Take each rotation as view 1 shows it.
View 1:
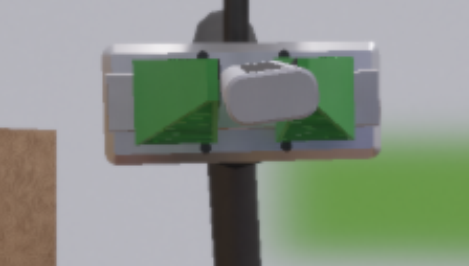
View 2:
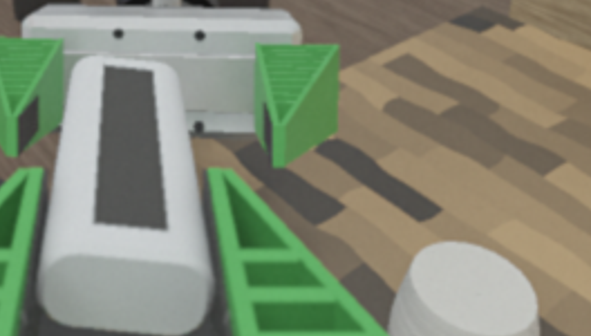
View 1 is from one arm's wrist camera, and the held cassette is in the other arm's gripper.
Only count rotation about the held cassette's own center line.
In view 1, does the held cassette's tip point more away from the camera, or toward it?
Toward

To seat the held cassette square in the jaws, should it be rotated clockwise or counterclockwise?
Clockwise

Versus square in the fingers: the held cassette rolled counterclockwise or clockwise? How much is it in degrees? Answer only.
7 degrees counterclockwise
